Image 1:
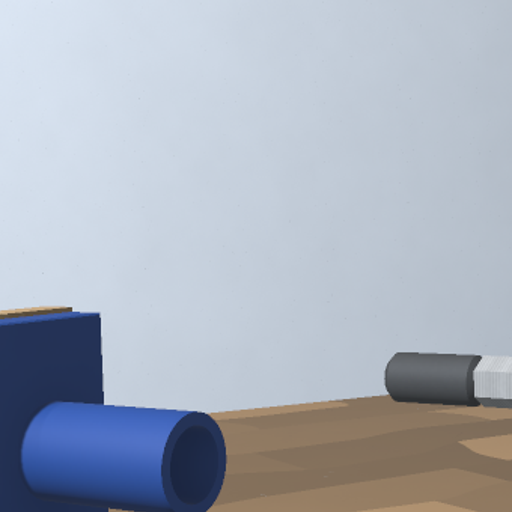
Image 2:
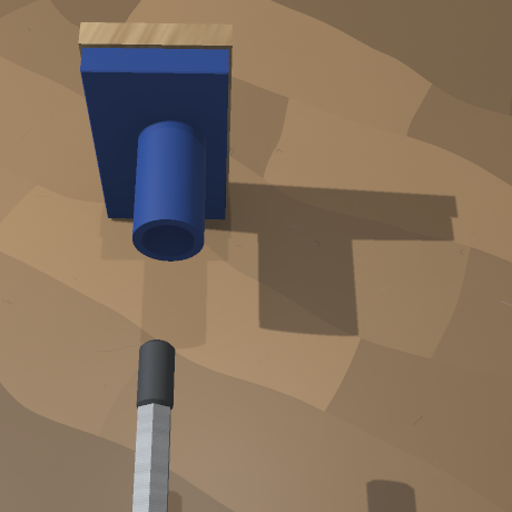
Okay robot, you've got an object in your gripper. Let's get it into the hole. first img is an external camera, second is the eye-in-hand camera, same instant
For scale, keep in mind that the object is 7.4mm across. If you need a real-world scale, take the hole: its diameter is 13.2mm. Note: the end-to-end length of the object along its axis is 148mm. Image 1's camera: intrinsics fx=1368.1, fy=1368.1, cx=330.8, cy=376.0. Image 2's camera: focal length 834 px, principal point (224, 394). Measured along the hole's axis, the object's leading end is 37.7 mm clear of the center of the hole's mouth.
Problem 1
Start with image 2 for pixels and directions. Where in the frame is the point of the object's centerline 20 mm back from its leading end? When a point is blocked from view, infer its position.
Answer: (153, 434)
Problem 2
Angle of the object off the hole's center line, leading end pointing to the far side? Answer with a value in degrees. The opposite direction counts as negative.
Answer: 0
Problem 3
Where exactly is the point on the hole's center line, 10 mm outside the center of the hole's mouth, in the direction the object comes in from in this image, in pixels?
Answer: (166, 275)
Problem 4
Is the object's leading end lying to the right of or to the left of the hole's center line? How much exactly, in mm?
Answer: 1.4 mm left
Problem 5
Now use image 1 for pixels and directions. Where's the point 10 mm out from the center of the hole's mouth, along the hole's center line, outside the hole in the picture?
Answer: (244, 469)
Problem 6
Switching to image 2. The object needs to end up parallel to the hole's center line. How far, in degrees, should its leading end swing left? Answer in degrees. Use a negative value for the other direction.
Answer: 0
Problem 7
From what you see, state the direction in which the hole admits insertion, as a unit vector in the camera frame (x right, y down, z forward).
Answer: [0.00, -0.91, 0.42]
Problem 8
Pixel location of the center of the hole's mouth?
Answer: (168, 241)
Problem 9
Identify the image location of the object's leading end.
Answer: (157, 345)
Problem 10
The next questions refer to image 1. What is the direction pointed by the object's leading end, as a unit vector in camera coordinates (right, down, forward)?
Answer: [-0.85, -0.04, 0.52]
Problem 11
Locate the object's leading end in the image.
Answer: (393, 376)
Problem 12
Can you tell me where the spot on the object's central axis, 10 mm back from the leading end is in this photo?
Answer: (453, 379)
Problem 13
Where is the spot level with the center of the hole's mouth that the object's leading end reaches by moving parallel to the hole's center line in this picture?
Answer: (190, 366)
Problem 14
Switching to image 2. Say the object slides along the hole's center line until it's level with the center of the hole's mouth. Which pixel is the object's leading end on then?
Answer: (163, 198)
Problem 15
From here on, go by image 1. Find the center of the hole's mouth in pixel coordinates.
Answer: (194, 465)
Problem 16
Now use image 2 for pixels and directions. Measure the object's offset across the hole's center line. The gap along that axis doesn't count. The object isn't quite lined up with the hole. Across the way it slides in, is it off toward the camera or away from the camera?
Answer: toward
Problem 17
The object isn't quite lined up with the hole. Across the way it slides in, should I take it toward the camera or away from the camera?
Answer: away
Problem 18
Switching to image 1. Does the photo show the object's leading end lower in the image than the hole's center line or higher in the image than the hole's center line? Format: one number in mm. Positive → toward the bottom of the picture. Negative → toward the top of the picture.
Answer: -16.1
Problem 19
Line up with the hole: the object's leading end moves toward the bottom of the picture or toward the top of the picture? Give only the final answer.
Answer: Down
